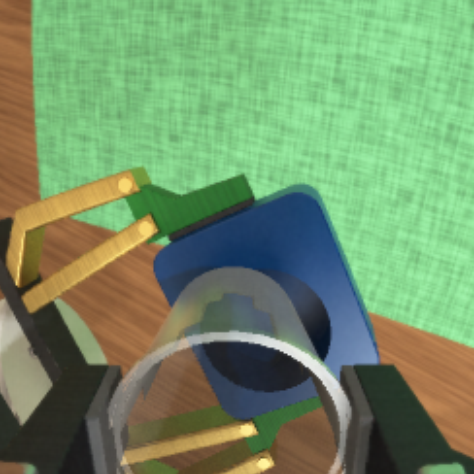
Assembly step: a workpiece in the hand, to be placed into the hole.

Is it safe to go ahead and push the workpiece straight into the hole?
No. Tilt the workpiece's tail end 8° left, pivoting on its tip. Move the workpiece 9 mm right and 4 mm to the far side. Then guide it straight in.
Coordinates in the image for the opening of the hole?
(264, 333)
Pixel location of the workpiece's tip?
(233, 327)
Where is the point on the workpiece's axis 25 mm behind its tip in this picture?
(232, 368)
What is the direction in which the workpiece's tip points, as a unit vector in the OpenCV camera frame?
[0.00, -0.39, 0.92]
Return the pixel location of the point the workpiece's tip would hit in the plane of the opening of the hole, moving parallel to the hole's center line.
(240, 311)
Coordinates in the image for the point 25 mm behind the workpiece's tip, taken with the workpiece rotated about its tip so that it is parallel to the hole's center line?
(216, 365)
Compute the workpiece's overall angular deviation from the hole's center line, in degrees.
9
